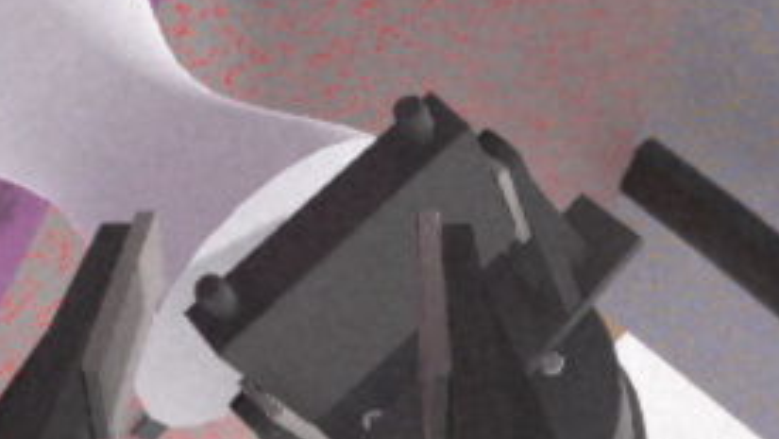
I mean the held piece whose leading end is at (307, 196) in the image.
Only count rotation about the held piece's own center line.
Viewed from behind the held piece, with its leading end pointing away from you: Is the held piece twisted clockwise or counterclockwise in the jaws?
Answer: counterclockwise
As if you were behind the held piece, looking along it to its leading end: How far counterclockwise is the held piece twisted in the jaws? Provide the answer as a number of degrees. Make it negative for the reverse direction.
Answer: +5.5
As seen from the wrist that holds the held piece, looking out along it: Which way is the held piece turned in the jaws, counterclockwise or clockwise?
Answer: counterclockwise
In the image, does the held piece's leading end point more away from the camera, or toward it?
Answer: toward
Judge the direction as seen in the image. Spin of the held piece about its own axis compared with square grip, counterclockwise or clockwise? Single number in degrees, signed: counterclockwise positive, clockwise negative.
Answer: -5.5
